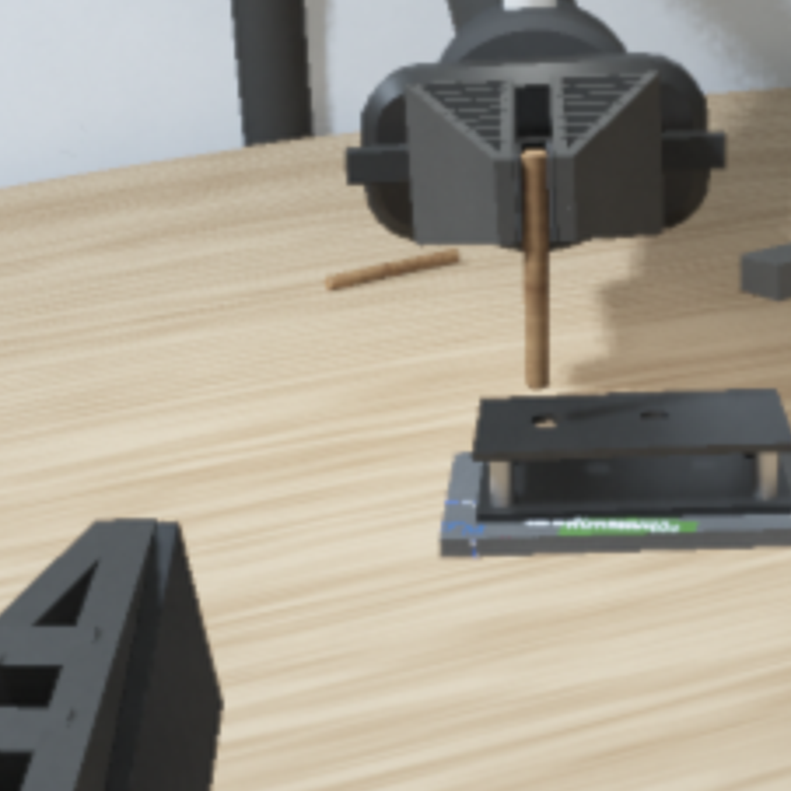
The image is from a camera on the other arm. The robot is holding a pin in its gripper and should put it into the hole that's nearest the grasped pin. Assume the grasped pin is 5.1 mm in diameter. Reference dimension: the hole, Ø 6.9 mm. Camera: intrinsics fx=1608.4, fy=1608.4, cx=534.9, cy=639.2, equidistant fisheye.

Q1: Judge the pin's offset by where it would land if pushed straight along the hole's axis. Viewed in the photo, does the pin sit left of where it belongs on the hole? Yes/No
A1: Yes
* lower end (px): (537, 386)
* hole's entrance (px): (547, 419)
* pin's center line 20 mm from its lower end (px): (536, 292)
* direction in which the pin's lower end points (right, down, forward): [0.01, 0.89, 0.46]
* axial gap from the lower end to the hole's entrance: 8.0 mm
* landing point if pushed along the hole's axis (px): (539, 423)
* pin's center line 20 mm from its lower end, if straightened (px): (533, 292)
